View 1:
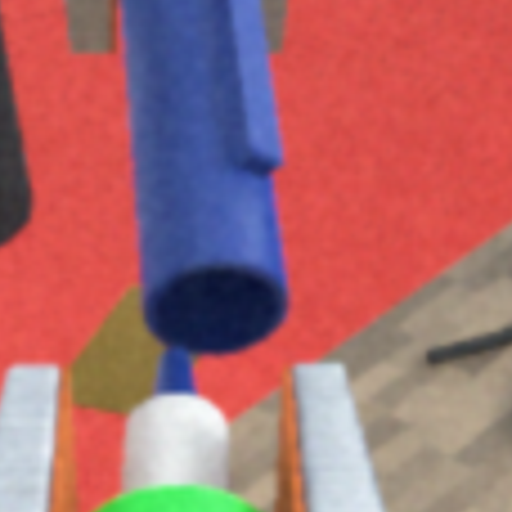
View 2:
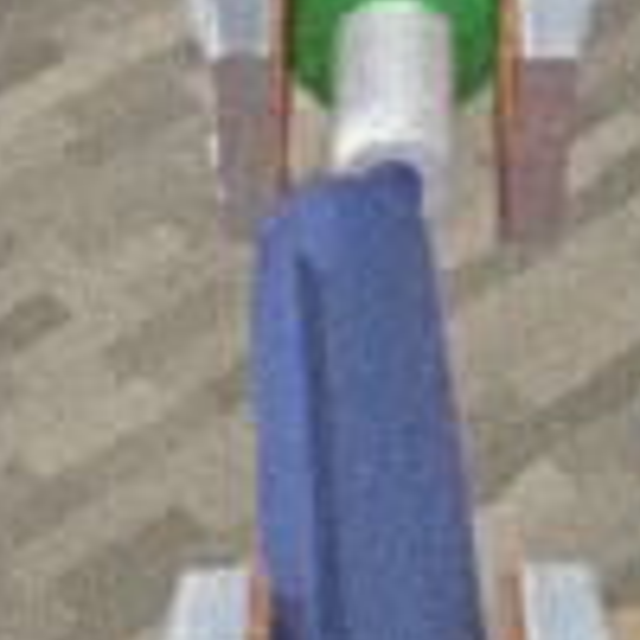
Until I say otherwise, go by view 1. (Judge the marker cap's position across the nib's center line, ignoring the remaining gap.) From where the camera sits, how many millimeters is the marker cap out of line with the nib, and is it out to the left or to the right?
3.6 mm, to the right
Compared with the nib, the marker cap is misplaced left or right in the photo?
Right
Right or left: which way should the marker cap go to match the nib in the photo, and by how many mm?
Left, 3.6 mm
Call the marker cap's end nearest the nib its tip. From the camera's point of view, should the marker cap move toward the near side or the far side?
Toward the far side.
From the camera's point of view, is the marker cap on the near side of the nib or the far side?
The near side.
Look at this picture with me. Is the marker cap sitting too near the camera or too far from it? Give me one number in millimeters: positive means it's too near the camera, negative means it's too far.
+4.0 mm
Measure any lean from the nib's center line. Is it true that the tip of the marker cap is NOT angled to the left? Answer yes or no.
yes
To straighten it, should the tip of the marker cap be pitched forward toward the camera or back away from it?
The tip should be pitched forward toward the camera.
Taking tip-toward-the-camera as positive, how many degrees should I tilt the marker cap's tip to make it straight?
12.1 degrees
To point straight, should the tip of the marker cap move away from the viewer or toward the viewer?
toward
